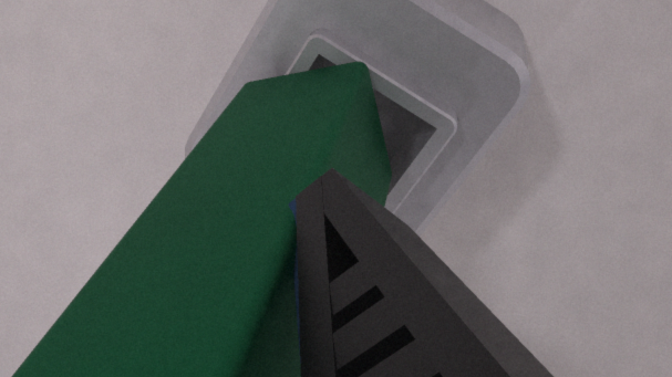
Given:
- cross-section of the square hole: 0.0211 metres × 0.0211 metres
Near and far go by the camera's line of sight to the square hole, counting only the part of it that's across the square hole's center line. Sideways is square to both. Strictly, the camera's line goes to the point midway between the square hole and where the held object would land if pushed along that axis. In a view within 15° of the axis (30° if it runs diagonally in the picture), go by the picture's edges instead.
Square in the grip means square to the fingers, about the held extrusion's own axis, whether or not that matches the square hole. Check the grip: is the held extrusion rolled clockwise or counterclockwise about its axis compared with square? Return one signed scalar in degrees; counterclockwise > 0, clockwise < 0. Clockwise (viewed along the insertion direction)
-30
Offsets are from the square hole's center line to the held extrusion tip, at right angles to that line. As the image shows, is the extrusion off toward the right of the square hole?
No
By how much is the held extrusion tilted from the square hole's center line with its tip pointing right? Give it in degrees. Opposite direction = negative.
-1
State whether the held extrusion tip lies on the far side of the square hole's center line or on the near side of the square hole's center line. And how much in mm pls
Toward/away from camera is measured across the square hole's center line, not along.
0.4 mm to the near side
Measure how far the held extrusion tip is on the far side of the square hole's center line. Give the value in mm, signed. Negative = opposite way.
-0.4
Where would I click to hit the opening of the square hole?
(341, 144)
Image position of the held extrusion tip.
(317, 132)
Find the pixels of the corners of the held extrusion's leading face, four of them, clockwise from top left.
(240, 83), (366, 59), (393, 181), (272, 198)
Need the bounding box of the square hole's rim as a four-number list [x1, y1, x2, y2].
[252, 53, 437, 229]
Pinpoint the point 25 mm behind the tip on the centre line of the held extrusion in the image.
(283, 202)
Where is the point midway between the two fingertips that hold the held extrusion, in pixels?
(242, 296)
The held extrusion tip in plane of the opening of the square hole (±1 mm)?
yes
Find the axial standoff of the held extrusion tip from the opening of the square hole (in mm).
0.5
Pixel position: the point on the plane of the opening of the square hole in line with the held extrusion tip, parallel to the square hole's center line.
(317, 131)
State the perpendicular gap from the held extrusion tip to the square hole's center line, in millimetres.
4.2
